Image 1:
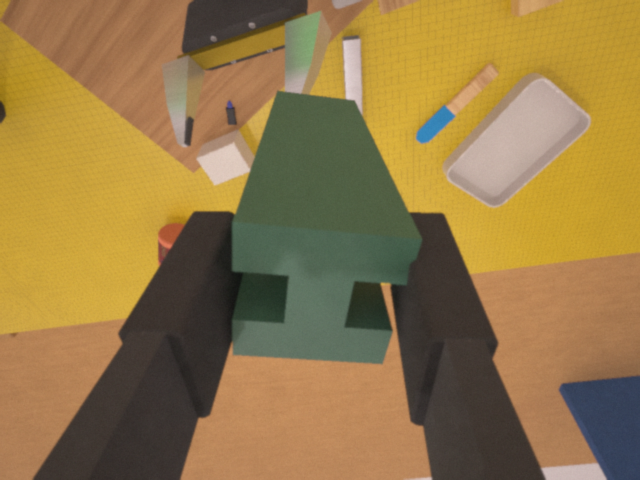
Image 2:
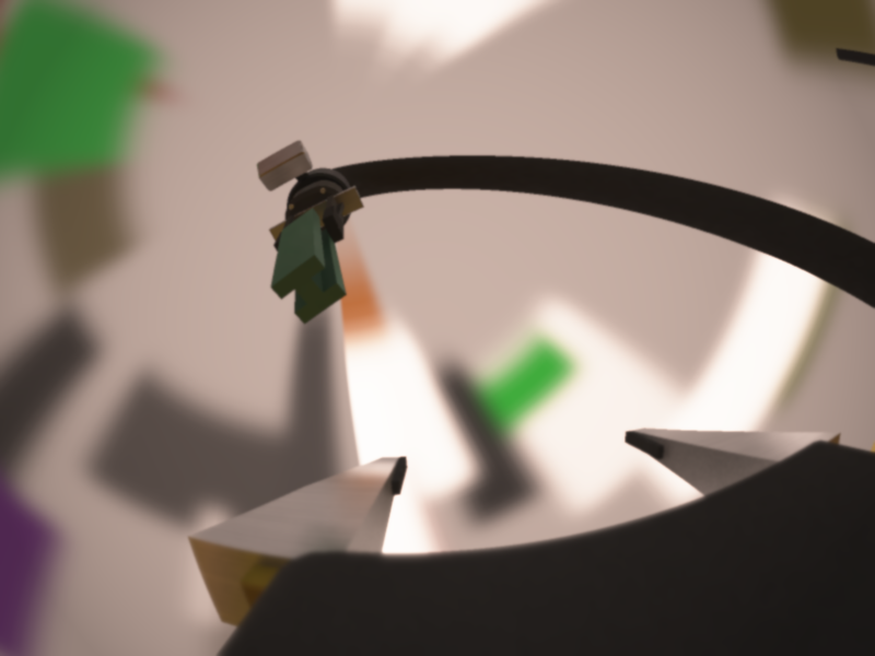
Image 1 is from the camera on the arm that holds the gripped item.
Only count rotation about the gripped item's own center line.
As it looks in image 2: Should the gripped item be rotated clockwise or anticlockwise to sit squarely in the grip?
Clockwise
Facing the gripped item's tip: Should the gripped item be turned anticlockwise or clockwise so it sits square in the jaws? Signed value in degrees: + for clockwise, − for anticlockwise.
8
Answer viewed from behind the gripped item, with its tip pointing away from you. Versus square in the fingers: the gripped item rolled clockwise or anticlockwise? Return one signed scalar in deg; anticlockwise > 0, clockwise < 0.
-8
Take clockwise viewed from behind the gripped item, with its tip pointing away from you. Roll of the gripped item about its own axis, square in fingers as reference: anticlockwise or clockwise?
Clockwise
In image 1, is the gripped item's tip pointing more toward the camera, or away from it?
Away
